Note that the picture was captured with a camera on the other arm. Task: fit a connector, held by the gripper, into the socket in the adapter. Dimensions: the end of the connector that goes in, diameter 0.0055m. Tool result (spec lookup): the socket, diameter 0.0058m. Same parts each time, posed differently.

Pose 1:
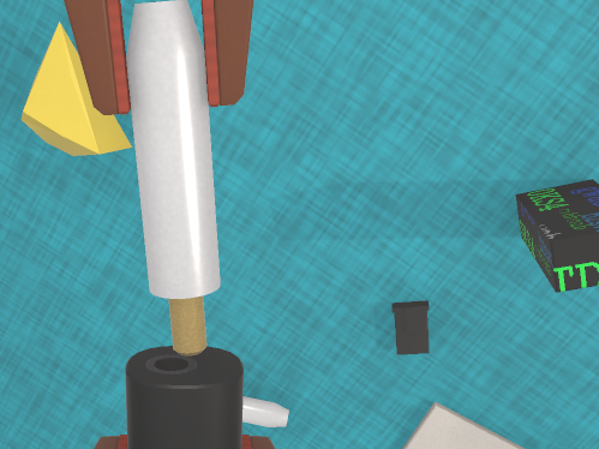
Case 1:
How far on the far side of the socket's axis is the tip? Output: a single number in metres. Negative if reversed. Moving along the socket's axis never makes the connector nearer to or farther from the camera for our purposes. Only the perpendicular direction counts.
0.0006

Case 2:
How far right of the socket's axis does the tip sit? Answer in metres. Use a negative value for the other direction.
0.0031

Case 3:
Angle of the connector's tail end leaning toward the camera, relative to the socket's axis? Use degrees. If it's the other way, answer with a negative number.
2

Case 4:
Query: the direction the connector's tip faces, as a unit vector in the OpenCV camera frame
[0.08, 0.92, 0.38]

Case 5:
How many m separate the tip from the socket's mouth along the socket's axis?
0.0020 m

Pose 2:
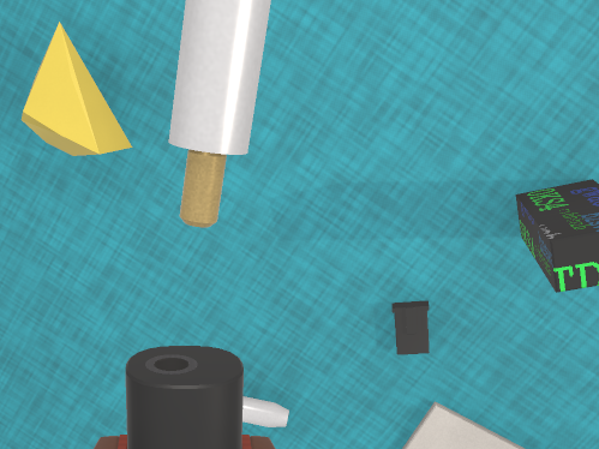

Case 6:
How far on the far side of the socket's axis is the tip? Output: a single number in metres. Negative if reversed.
-0.0064

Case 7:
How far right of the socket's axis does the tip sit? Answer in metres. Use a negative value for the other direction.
0.0040

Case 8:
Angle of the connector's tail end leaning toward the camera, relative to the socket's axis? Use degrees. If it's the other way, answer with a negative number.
0

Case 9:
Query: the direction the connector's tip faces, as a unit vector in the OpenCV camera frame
[-0.13, 0.93, 0.35]

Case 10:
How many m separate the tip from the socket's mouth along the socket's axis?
0.0245 m

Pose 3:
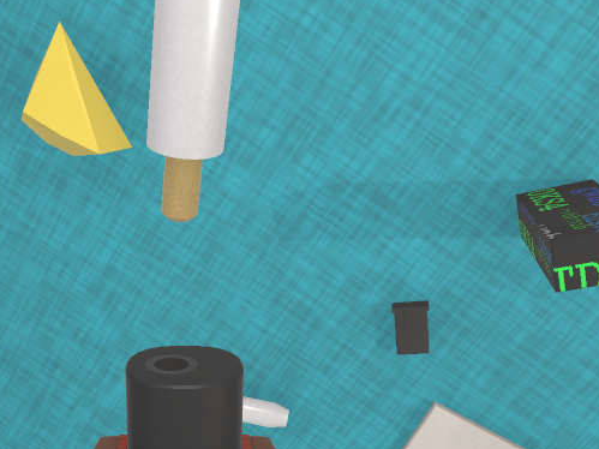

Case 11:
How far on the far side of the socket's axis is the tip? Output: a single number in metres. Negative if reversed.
-0.0006

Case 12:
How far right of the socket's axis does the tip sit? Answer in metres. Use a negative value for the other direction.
0.0013

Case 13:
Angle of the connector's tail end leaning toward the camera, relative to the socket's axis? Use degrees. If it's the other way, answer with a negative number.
11

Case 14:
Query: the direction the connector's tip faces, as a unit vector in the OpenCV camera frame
[-0.08, 0.85, 0.52]

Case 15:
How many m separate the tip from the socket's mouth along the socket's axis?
0.0243 m

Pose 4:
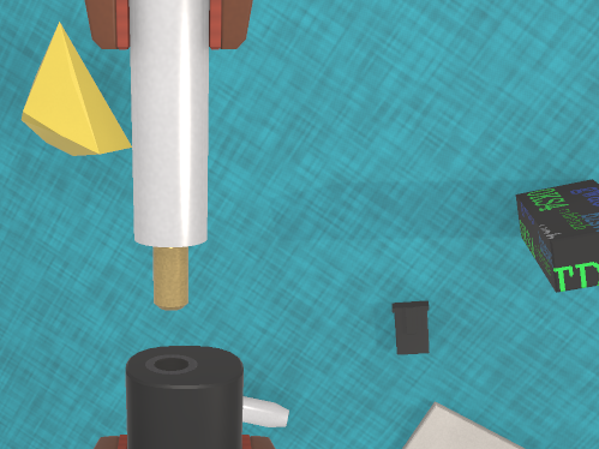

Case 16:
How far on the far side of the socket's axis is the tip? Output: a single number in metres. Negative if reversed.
0.0000

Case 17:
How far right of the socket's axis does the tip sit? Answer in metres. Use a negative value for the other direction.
0.0000

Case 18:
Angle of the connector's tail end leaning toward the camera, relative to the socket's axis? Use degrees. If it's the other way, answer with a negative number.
0

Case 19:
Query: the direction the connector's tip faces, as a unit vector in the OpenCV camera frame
[0.00, 0.94, 0.35]

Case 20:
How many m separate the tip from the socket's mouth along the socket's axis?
0.0098 m

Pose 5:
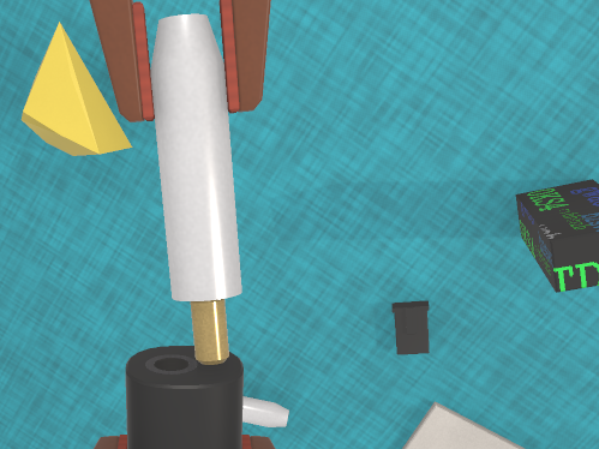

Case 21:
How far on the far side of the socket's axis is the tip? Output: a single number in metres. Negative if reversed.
0.0000

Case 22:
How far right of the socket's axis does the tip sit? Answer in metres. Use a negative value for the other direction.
0.0067

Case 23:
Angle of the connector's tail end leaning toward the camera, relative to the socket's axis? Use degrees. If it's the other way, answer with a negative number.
-8

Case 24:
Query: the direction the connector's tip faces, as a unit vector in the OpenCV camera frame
[0.09, 0.97, 0.21]

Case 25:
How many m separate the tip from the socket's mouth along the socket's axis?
0.0005 m

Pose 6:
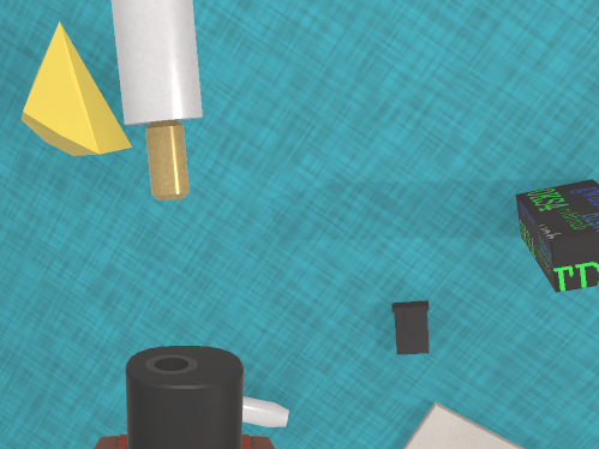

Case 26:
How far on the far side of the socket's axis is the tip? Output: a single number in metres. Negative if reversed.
-0.0044

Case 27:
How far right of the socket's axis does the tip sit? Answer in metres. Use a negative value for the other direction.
0.0001

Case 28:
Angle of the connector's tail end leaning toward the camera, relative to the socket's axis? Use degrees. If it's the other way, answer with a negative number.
-7

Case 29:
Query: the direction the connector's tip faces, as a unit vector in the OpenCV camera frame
[0.09, 0.97, 0.23]

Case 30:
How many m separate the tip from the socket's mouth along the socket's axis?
0.0278 m

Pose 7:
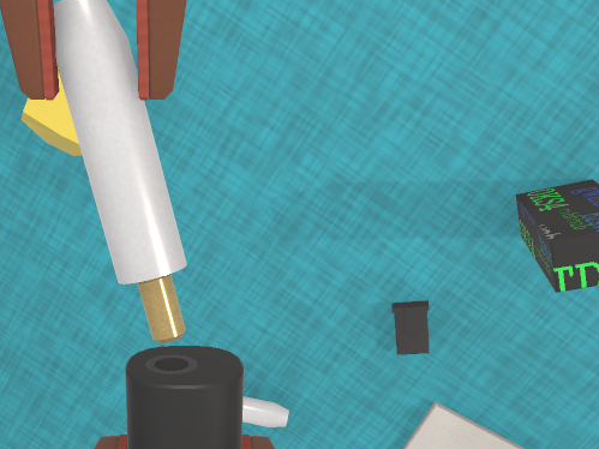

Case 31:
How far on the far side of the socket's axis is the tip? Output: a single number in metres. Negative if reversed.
0.0000

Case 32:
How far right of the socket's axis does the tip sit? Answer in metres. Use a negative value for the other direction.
-0.0001

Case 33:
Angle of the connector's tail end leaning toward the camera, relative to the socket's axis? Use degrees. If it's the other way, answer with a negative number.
-7

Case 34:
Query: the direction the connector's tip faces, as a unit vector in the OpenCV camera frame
[0.25, 0.94, 0.24]

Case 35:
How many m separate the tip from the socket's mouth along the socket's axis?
0.0044 m

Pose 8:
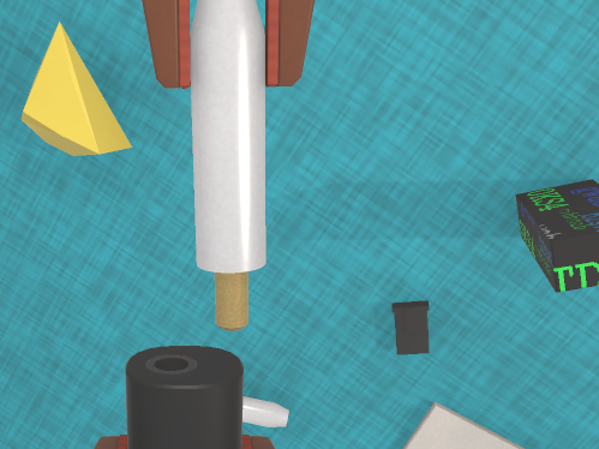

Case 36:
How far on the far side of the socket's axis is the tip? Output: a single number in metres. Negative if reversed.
0.0060

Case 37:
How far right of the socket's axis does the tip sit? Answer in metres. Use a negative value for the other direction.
0.0099

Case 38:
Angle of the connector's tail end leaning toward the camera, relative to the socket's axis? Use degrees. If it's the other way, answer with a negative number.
0

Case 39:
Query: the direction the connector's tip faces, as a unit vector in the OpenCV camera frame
[0.04, 0.93, 0.36]

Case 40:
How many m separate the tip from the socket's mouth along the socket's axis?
0.0044 m
